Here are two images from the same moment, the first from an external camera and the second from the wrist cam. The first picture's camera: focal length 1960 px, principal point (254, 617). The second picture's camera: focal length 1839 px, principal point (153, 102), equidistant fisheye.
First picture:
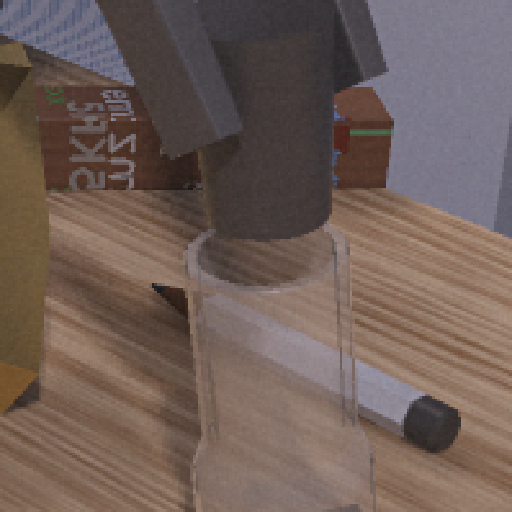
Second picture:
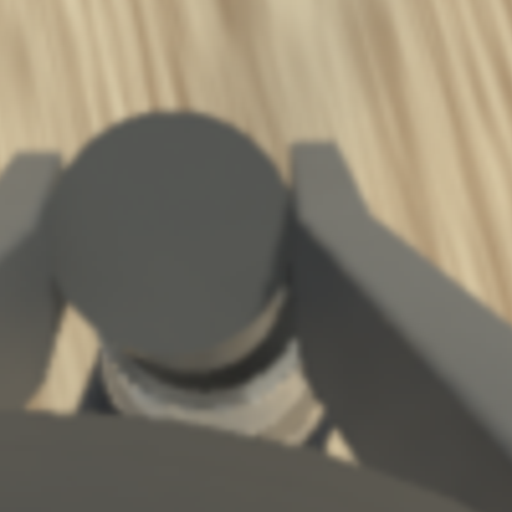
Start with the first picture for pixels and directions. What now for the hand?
Shift the gripped object 1 mm to the left and 1 mm toward the viewer. Then push it straight in.
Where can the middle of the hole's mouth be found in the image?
(266, 251)
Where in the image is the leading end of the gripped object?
(270, 214)
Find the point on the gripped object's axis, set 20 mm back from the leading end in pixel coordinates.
(262, 96)
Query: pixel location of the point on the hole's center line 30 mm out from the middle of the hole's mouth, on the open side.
(252, 78)
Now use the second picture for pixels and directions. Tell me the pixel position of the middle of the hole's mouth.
(206, 294)
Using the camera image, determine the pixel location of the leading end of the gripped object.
(193, 283)
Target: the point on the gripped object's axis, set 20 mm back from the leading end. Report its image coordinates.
(180, 254)
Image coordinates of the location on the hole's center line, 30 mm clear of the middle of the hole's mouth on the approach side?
(195, 244)
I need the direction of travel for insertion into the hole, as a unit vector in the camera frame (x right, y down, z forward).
[0.07, 0.27, 0.96]
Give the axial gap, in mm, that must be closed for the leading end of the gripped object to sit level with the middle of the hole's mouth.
6 mm
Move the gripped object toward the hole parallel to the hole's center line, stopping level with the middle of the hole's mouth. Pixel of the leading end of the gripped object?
(195, 293)
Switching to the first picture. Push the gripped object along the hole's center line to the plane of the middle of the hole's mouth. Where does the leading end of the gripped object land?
(273, 249)
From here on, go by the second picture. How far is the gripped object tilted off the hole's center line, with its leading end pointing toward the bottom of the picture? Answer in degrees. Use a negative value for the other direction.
-1
